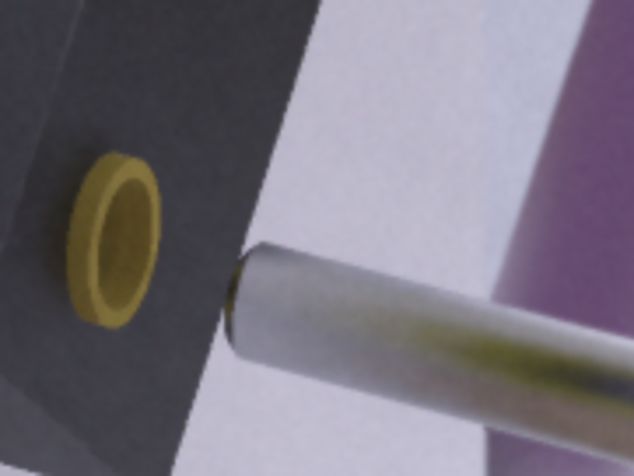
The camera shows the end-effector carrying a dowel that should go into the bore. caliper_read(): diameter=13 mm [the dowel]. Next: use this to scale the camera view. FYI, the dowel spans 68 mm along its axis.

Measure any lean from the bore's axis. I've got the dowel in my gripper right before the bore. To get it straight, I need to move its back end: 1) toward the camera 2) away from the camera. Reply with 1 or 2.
1
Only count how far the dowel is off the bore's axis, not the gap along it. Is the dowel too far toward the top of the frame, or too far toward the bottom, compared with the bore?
Too far toward the bottom
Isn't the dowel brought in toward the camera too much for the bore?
No
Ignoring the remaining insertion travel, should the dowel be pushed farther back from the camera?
No.
